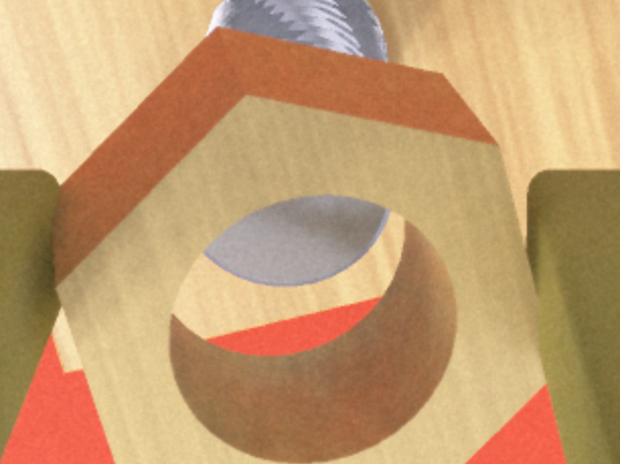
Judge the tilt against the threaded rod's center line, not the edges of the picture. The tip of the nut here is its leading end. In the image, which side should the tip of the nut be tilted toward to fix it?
Right
